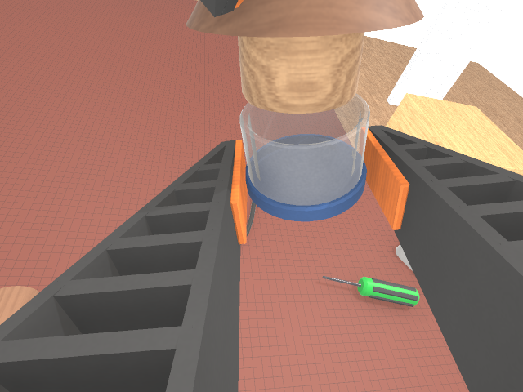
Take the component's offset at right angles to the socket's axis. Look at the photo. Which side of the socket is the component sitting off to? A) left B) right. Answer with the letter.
A

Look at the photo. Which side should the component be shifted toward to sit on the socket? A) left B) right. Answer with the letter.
B

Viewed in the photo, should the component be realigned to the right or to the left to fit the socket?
Right

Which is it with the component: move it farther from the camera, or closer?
Move it closer to the camera, 2.3 mm.

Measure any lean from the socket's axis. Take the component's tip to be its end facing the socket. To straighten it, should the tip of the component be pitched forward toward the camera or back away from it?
The tip should be pitched back away from the camera.

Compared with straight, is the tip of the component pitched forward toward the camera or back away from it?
The tip is pitched forward toward the camera.

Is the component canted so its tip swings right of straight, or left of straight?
Left

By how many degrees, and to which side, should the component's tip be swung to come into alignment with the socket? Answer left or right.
3.1 degrees, right
